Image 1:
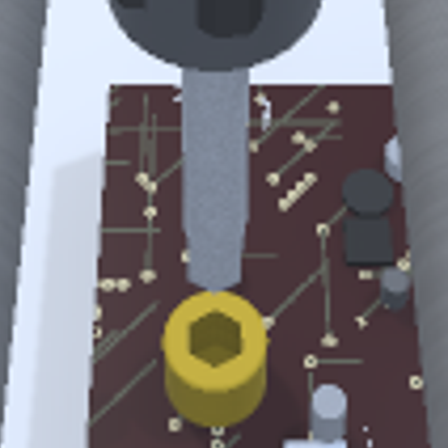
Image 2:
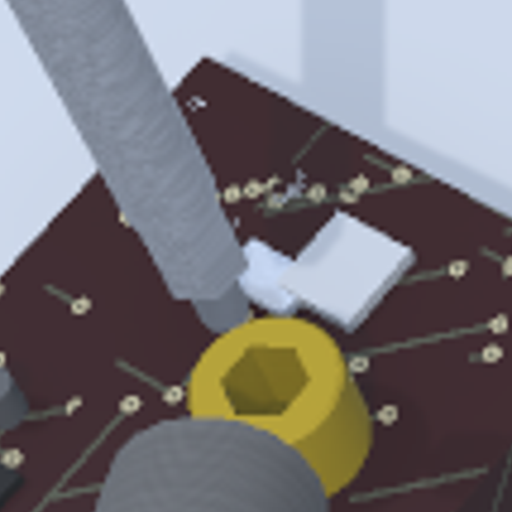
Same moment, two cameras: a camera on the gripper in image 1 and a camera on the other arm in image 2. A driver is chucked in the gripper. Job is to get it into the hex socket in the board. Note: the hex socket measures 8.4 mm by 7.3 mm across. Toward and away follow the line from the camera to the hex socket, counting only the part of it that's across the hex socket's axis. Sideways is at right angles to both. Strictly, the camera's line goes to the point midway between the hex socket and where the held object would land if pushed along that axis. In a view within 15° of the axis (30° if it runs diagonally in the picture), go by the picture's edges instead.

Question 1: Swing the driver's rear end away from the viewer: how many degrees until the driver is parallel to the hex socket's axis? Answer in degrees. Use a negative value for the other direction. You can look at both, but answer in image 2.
0
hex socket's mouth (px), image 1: (215, 338)
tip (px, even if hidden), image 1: (215, 268)
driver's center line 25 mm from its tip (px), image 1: (215, 154)
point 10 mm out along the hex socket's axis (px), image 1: (215, 299)
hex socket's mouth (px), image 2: (265, 380)
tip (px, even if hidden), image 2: (206, 268)
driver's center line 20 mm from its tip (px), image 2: (131, 125)
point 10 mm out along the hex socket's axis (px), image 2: (232, 318)
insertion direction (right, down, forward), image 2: [0.09, 0.50, 0.86]
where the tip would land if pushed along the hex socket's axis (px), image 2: (264, 380)
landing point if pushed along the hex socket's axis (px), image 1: (215, 338)
